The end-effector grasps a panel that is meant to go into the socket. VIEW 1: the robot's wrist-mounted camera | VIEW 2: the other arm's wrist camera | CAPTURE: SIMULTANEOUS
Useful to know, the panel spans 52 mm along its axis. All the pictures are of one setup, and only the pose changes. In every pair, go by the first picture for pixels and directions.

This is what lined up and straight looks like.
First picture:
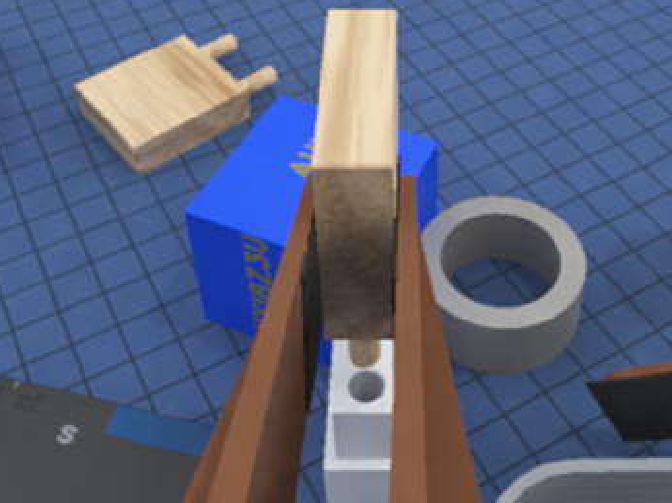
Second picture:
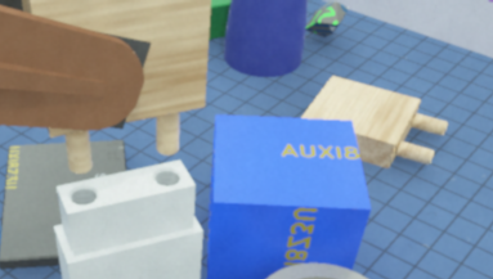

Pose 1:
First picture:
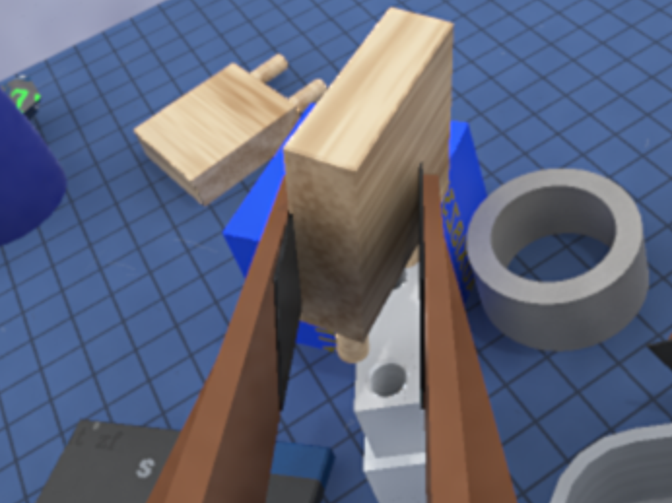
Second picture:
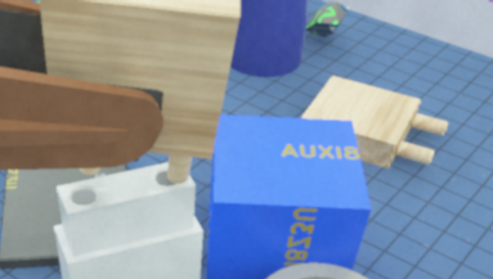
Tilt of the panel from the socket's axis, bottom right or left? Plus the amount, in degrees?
Left, 12°

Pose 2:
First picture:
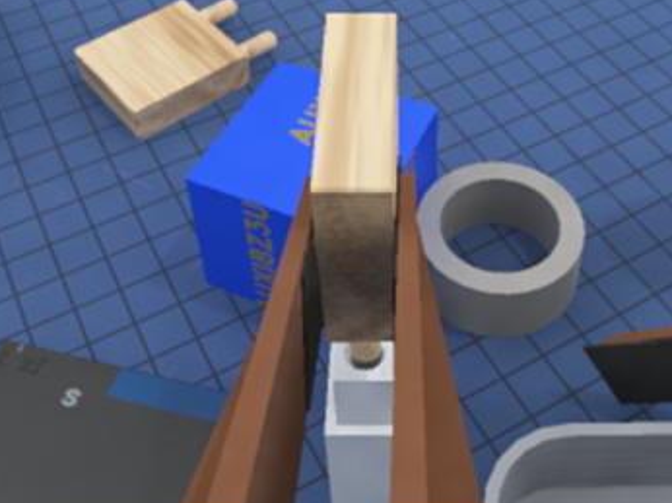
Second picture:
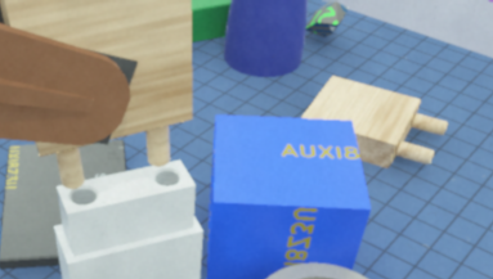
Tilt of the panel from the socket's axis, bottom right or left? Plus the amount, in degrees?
0°
